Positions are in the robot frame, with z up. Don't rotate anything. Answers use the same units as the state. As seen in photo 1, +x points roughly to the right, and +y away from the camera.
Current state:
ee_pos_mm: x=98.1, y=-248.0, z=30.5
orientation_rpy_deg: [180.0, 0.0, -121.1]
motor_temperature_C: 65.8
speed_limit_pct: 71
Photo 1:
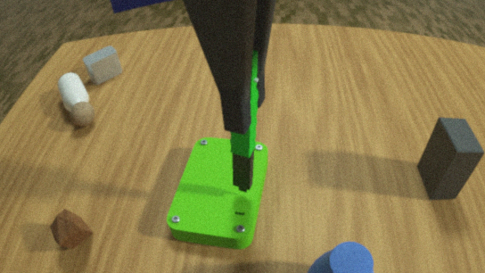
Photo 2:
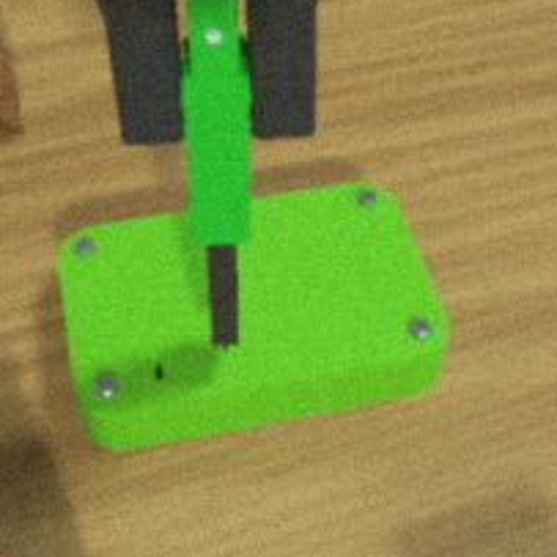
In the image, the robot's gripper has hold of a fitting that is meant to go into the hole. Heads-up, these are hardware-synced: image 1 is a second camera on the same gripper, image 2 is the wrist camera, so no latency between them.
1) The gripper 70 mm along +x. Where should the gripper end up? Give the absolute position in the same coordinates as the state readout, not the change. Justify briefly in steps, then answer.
Now at x=98.1, y=-248.0, z=30.5
Move by x=70.0, y=0.0, z=0.0
x: 98.1 + 70.0 = 168.1
y: -248.0 + 0.0 = -248.0
z: 30.5 + 0.0 = 30.5
=> x=168.1, y=-248.0, z=30.5
